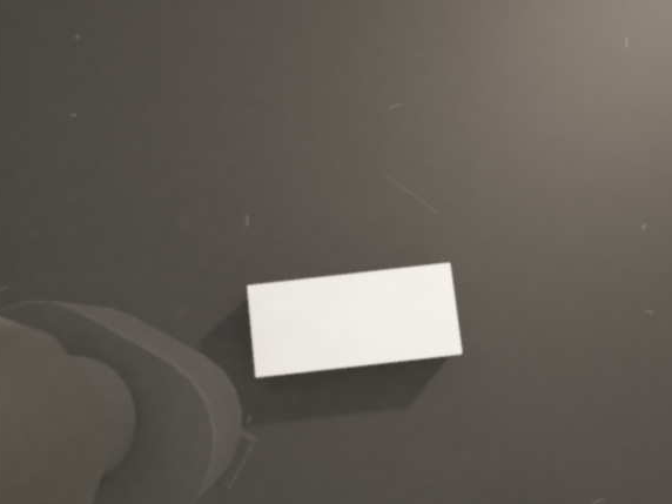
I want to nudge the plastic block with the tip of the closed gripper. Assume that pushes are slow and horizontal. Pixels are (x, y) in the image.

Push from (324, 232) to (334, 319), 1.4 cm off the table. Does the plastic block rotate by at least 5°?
Yes.
